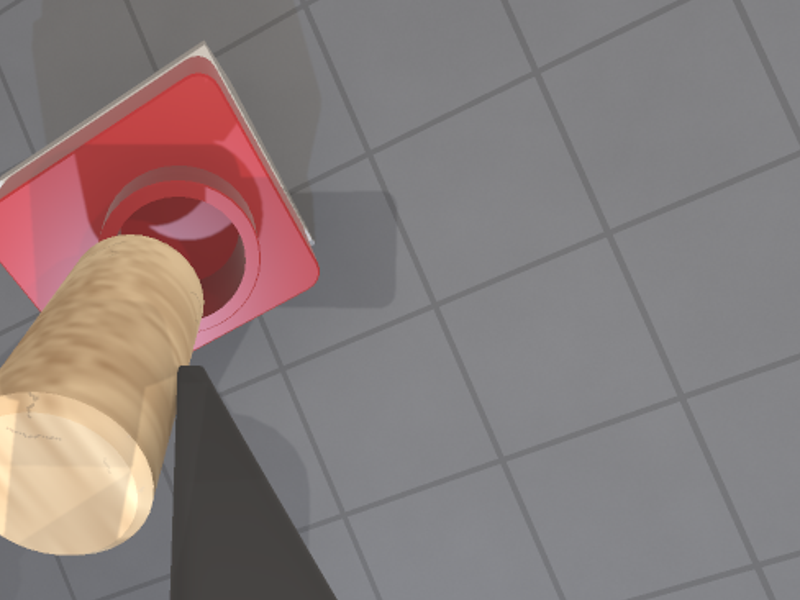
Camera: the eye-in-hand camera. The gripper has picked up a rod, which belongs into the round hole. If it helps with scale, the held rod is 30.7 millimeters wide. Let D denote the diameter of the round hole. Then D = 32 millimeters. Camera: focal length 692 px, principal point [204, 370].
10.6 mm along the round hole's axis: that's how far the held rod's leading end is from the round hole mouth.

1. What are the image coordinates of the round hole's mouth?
[178, 262]

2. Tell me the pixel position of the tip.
[138, 296]

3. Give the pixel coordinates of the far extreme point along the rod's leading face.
[134, 346]

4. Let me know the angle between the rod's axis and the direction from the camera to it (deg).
27

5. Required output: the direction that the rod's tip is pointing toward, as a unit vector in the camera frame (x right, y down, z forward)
[0.11, -0.51, 0.85]

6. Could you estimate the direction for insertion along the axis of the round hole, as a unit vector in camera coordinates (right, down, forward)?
[-0.02, -0.52, 0.86]

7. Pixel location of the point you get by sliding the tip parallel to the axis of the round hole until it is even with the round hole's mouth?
[141, 277]

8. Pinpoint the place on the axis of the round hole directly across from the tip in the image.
[178, 280]

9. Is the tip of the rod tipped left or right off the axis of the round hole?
right

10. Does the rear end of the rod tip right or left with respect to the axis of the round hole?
left

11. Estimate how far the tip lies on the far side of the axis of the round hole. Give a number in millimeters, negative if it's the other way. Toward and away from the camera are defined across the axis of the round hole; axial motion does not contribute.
5

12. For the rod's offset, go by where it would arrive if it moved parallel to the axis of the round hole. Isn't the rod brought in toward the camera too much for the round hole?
No
